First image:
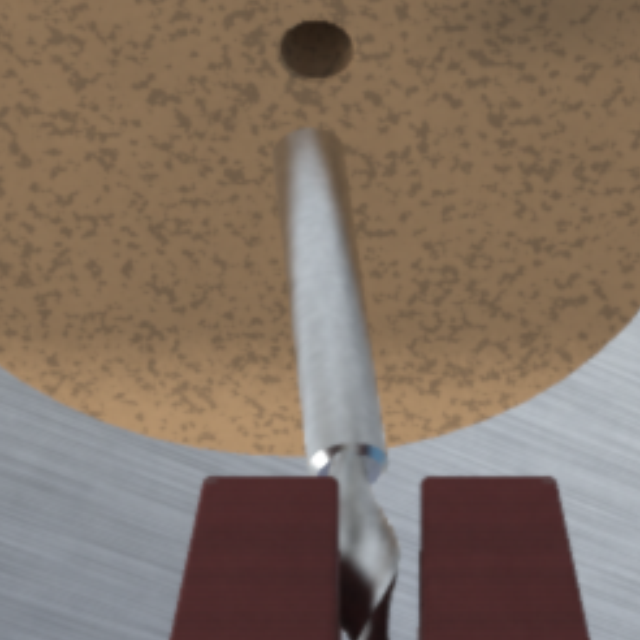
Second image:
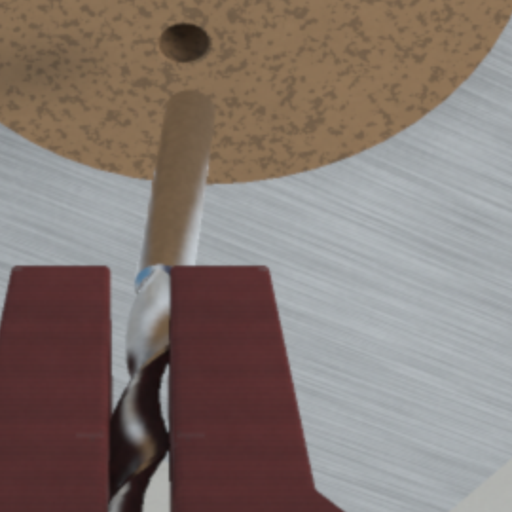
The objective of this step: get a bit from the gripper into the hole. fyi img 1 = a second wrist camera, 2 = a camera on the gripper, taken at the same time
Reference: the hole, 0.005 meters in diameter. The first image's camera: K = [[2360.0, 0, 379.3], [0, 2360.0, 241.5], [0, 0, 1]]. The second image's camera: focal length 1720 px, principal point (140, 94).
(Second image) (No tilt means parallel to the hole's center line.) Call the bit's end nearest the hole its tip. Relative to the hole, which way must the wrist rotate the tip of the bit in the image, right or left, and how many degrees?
Left, 6 degrees
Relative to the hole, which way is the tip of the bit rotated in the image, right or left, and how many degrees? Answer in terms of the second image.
Right, 6 degrees
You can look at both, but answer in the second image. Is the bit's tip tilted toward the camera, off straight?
No.
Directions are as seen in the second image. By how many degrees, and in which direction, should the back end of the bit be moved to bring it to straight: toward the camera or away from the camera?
7°, away from the camera
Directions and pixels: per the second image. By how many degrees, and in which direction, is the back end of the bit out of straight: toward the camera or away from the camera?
7°, toward the camera
